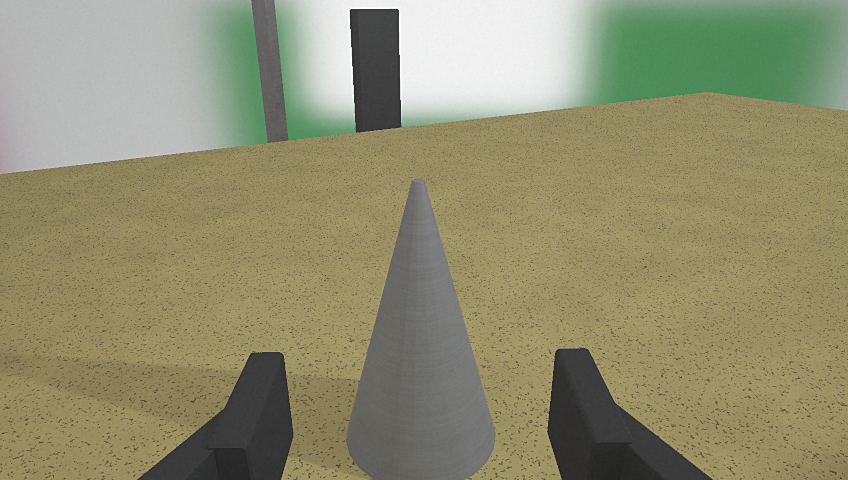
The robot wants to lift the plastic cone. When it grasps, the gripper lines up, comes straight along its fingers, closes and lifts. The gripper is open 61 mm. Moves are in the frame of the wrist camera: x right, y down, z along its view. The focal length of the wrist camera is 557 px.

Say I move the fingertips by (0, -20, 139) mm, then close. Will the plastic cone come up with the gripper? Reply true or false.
true

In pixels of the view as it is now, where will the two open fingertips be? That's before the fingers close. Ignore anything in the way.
(358, 273) and (484, 272)

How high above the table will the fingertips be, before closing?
97 mm
